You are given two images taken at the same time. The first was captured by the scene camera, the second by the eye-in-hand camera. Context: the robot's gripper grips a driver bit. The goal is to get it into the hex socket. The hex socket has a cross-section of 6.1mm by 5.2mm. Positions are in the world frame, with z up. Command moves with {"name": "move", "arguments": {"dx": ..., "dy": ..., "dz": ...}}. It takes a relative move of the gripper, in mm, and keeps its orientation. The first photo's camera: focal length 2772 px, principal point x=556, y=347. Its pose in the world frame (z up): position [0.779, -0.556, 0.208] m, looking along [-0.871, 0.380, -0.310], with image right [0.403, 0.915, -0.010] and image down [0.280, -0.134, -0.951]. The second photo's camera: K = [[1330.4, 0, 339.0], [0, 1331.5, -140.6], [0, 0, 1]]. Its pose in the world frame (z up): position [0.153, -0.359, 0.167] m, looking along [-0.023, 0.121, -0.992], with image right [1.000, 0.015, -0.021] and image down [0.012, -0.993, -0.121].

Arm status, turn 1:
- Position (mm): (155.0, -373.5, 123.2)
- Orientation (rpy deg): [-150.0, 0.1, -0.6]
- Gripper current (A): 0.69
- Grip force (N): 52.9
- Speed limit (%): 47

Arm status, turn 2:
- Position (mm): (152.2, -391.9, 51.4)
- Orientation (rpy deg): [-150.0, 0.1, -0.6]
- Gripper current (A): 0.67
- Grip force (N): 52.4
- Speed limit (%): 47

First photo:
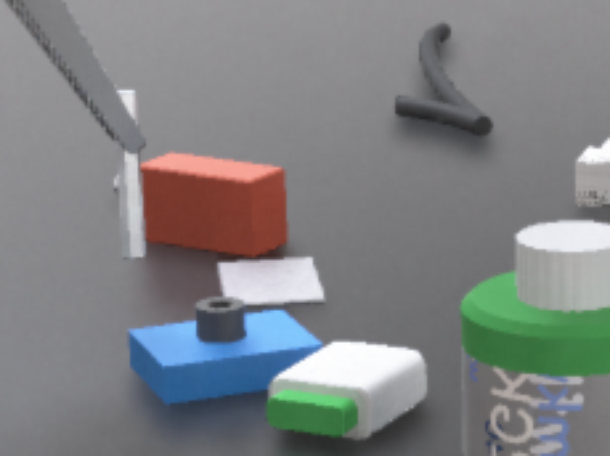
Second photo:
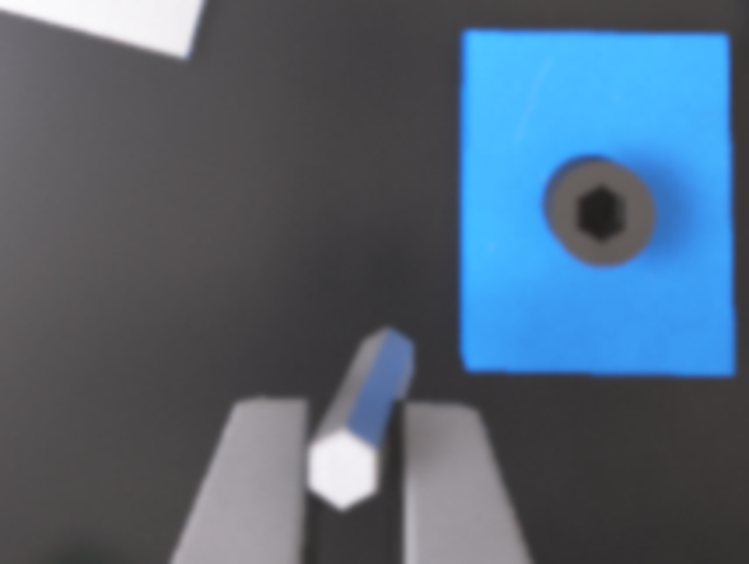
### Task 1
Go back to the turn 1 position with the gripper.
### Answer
{"name": "move", "arguments": {"dx": 2.8, "dy": 18.4, "dz": 71.8}}
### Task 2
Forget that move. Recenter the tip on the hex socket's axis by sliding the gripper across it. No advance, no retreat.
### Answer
{"name": "move", "arguments": {"dx": 23.5, "dy": 13.7, "dz": 0.0}}
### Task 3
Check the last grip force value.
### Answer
52.4 N
